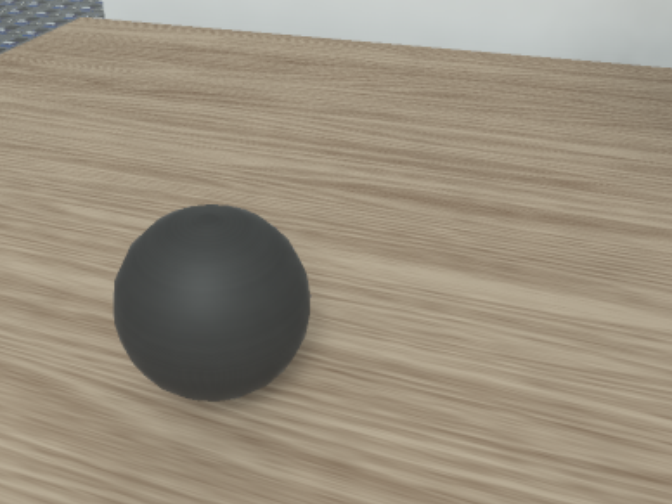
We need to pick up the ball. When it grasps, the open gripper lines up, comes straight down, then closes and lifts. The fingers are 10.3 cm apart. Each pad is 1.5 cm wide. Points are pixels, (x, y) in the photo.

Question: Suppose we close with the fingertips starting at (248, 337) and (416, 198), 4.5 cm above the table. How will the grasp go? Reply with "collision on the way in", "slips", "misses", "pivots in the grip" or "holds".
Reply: collision on the way in
